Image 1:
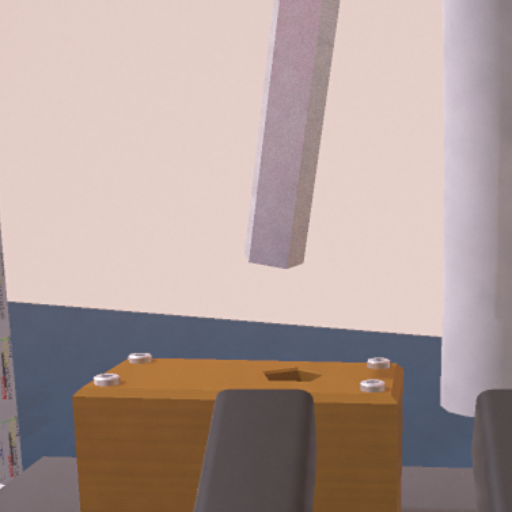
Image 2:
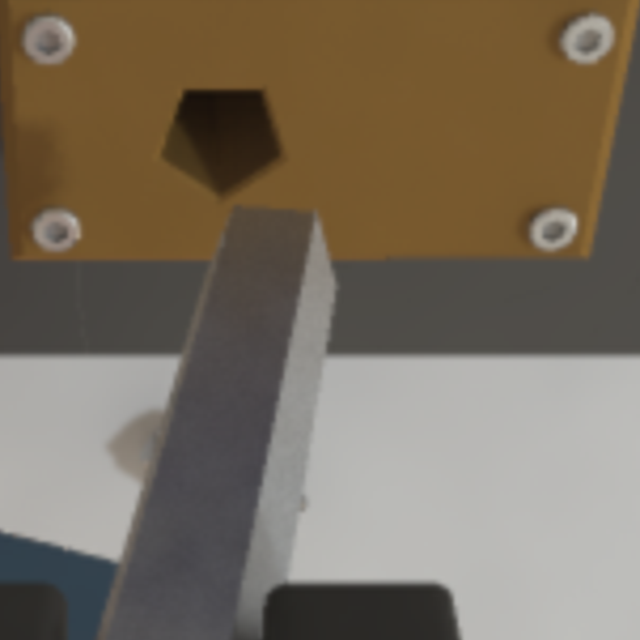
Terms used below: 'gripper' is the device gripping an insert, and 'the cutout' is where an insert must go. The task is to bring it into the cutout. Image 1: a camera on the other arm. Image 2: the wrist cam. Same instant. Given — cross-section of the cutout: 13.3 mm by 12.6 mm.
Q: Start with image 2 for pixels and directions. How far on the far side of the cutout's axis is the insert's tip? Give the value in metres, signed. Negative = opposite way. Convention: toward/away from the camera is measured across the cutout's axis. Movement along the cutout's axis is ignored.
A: 0.000
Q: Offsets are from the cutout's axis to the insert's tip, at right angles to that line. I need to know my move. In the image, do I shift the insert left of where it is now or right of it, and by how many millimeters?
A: Left of it, 4 mm
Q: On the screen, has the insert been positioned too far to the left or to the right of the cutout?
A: It has been positioned too far to the right.
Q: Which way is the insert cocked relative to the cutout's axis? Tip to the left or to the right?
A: Right
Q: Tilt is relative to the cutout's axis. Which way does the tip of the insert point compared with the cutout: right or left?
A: Right
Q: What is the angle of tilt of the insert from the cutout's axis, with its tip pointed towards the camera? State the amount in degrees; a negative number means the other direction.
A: -8
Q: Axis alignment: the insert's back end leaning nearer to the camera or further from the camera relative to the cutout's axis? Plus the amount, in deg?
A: 8 deg nearer
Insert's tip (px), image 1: [272, 260]
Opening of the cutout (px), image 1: [293, 374]
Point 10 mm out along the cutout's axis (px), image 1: [292, 329]
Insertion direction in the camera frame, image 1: [-0.01, 0.97, 0.24]
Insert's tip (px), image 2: [272, 261]
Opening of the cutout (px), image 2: [221, 141]
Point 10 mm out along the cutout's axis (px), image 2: [224, 188]
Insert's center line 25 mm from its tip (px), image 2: [242, 387]
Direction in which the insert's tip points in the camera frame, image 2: [0.16, -0.58, 0.80]
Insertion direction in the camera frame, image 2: [0.00, -0.68, 0.73]
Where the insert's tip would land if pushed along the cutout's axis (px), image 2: [259, 135]
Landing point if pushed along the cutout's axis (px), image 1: [274, 374]
